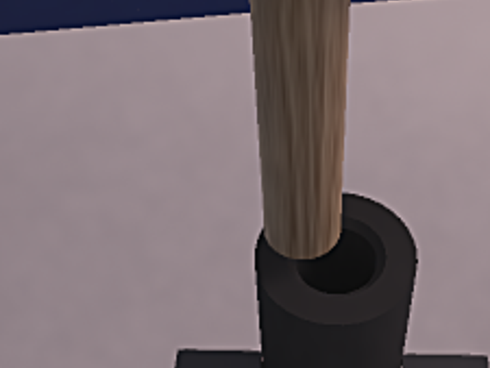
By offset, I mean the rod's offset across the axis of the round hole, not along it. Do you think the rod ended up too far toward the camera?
No
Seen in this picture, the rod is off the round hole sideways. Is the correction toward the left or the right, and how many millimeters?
Toward the right, 3.5 mm
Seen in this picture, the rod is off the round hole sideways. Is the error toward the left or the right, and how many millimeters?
Toward the left, 3.5 mm
